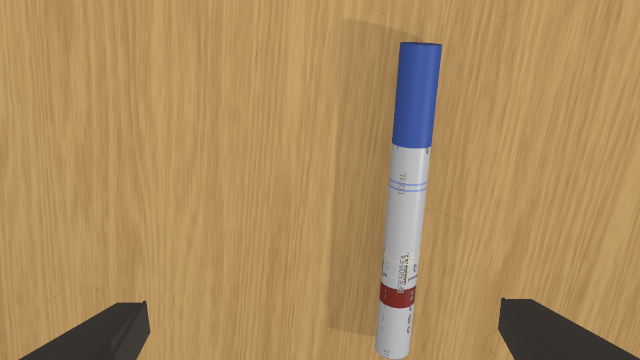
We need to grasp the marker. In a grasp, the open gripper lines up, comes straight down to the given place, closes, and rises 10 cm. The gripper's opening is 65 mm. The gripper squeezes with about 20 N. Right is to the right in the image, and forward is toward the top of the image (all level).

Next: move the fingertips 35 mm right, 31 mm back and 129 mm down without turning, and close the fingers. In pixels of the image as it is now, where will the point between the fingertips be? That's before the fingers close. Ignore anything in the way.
(402, 209)

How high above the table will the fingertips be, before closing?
6 mm

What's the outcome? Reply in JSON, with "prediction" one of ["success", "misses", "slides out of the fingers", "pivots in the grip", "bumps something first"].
{"prediction": "success"}
